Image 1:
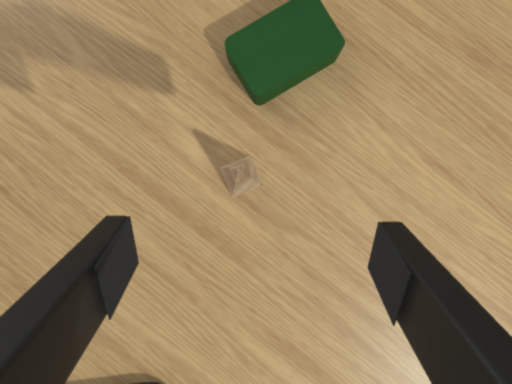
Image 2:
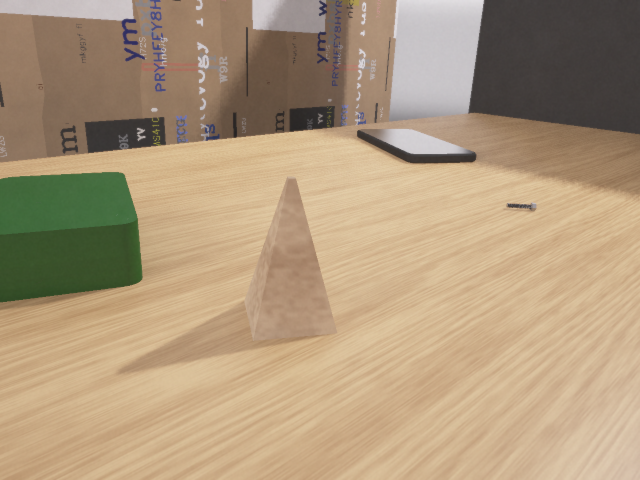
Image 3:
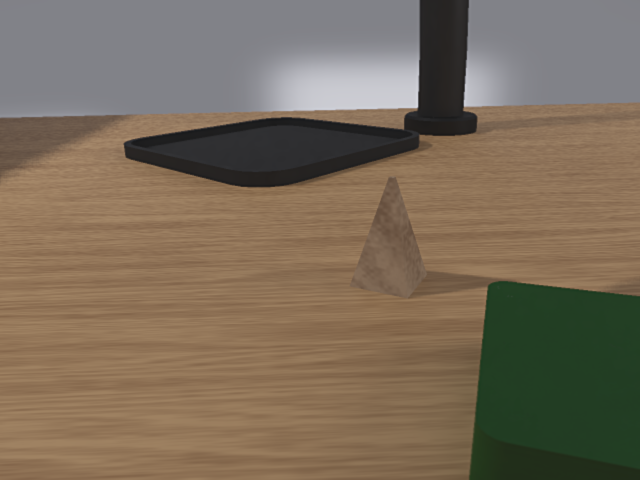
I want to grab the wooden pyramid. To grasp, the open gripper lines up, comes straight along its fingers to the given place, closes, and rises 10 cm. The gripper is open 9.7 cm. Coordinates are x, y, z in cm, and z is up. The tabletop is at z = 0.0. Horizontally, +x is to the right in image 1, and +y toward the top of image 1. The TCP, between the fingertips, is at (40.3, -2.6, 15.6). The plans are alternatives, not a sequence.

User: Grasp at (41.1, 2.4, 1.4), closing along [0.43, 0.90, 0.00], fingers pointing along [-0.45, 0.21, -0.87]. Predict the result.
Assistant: It slips out as the fingers close.

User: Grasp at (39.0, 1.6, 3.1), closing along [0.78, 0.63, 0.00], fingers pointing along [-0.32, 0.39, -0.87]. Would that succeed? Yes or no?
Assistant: Yes

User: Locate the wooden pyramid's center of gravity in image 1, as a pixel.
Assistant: (240, 175)

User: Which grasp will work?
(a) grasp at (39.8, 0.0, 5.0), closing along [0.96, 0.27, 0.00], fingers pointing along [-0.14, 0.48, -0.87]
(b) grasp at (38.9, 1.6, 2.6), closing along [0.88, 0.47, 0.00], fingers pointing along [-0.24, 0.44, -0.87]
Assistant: (b)

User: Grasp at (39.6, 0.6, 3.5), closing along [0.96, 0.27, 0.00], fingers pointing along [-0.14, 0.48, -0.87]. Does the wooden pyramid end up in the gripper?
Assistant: Yes.

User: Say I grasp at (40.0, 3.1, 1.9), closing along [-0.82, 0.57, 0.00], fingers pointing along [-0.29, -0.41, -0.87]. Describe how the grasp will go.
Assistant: It slips out as the fingers close.
